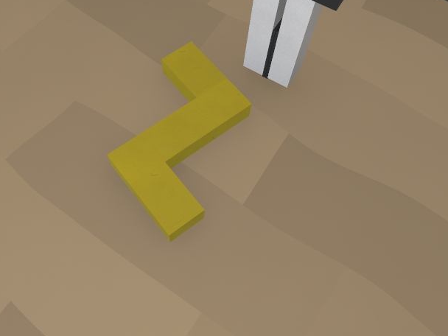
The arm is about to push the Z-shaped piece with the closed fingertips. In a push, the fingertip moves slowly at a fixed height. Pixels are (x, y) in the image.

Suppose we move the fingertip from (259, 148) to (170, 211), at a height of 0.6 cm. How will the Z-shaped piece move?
It slides, and turns clockwise by about 15° (seen from above).

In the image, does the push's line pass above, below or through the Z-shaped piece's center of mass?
Below it

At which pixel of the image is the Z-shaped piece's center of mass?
(181, 134)
